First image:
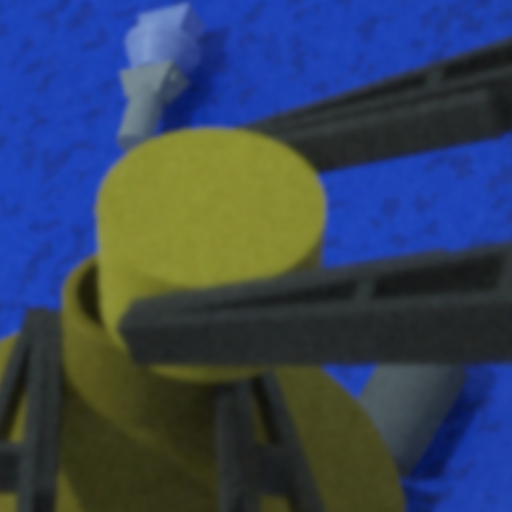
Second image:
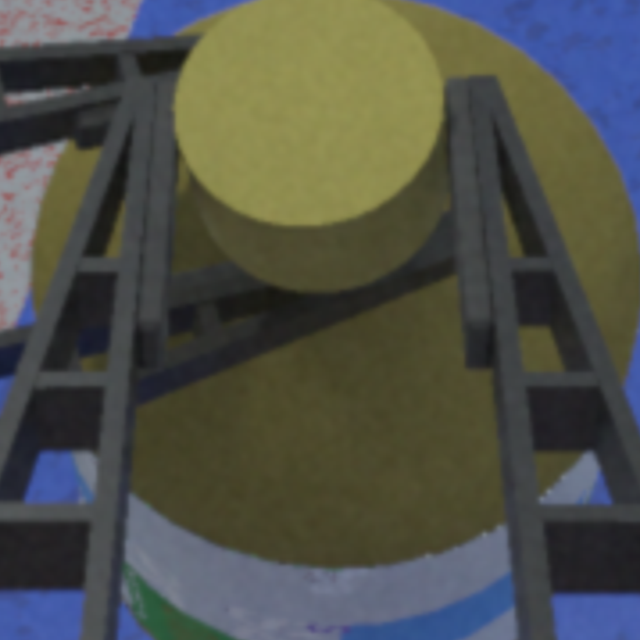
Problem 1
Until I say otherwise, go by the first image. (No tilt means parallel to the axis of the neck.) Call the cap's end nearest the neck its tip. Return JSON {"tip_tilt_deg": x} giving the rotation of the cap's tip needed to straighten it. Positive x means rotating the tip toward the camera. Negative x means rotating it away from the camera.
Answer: {"tip_tilt_deg": 5}
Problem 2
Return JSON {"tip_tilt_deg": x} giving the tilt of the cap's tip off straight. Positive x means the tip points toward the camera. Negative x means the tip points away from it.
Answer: {"tip_tilt_deg": -5}
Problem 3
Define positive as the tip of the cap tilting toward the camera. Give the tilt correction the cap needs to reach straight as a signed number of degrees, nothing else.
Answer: 5
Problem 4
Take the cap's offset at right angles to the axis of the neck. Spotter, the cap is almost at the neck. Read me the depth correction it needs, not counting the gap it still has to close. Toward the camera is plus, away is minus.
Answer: -3.4 mm
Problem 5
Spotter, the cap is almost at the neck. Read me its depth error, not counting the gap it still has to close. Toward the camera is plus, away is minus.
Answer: +3.4 mm
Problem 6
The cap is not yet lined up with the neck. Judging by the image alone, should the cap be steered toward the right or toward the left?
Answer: Toward the left
